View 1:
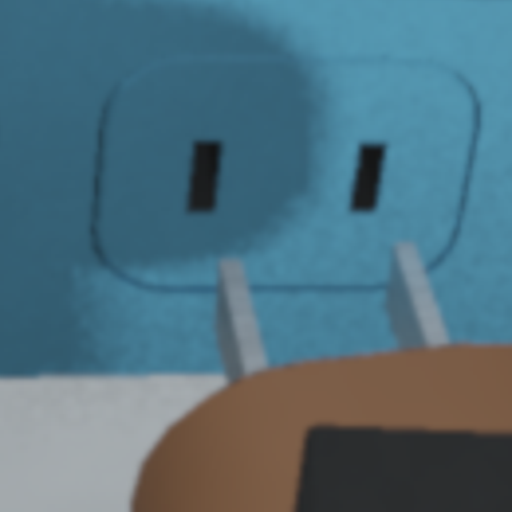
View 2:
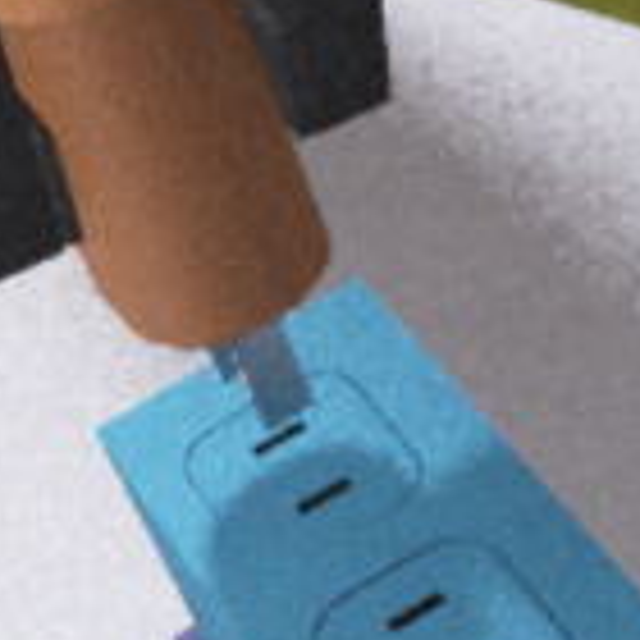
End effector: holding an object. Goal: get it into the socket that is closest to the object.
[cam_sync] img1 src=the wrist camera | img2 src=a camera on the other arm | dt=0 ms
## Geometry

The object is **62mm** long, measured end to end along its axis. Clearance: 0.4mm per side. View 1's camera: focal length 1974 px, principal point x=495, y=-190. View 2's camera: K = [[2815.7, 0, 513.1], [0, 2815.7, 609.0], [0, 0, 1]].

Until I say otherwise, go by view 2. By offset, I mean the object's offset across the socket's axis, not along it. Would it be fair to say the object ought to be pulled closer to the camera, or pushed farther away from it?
pulled
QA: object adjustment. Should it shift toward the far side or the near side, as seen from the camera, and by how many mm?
Near side, 1 mm
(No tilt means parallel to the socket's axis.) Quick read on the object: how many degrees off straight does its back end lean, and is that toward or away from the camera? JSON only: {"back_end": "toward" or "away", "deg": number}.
{"back_end": "away", "deg": 6}
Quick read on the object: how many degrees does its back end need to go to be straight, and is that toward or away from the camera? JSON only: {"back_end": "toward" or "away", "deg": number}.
{"back_end": "toward", "deg": 6}
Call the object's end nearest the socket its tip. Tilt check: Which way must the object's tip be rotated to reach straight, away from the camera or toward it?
The tip must be rotated 6° away from the camera.
